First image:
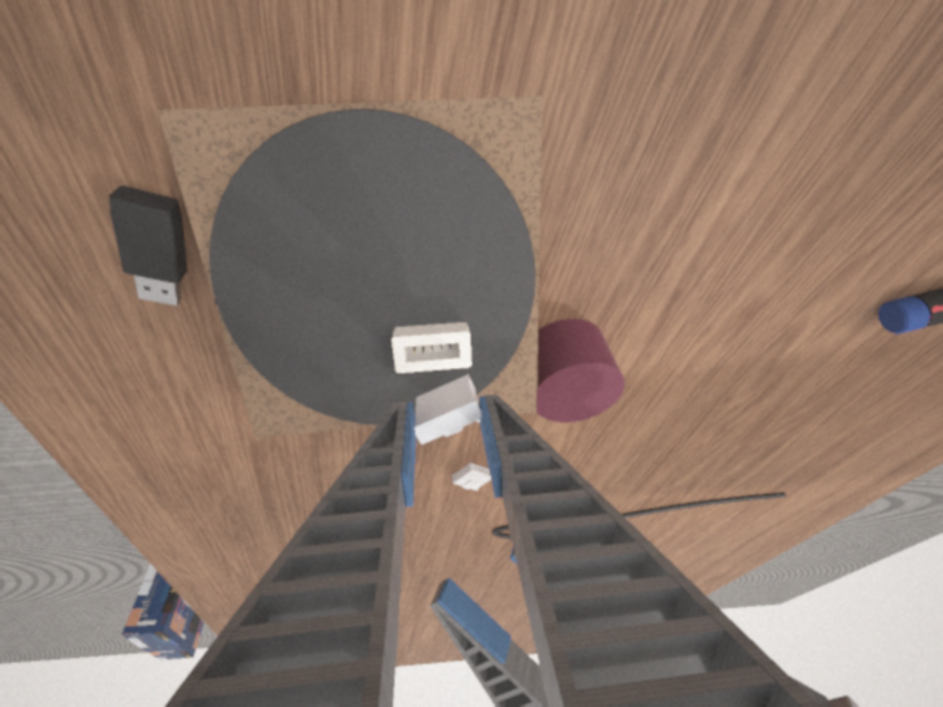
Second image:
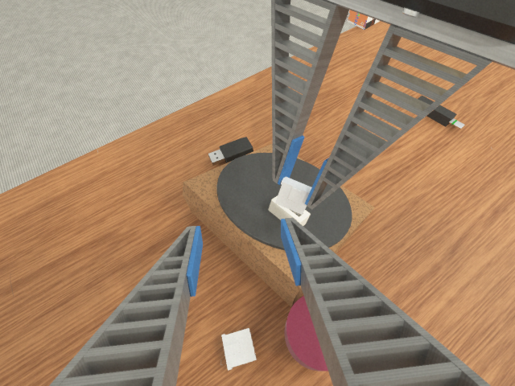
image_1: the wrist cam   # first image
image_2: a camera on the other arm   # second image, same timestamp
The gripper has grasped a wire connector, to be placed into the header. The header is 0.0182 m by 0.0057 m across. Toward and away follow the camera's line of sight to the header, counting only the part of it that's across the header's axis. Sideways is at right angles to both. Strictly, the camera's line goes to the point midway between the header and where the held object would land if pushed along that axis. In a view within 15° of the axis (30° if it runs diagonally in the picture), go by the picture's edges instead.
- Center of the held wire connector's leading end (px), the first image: (445, 392)
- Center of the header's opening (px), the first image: (432, 352)
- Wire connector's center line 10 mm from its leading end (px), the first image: (446, 408)
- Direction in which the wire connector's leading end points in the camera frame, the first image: [-0.09, -0.40, 0.91]
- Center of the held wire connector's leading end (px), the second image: (289, 206)
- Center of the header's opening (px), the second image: (290, 206)
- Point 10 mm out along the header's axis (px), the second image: (295, 196)
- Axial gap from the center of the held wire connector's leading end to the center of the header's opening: 9.3 mm
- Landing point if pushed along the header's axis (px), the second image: (285, 216)
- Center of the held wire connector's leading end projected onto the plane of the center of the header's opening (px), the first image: (444, 379)
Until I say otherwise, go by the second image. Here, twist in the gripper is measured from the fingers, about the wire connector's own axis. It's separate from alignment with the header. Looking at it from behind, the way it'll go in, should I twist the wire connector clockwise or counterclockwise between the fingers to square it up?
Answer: clockwise
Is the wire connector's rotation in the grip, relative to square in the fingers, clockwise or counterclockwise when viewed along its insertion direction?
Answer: Counterclockwise
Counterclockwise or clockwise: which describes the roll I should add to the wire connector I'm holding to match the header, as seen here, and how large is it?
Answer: Clockwise, 21°.
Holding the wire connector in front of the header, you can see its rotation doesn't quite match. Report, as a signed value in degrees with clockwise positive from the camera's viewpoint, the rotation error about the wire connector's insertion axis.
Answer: -21 degrees
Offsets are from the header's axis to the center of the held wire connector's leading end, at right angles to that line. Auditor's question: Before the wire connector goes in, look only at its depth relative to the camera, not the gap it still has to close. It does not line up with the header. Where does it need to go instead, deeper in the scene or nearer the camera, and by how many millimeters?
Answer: Deeper in the scene, 10.7 mm
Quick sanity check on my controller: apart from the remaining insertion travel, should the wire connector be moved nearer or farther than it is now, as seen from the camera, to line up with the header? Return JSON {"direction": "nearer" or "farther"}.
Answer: {"direction": "farther"}
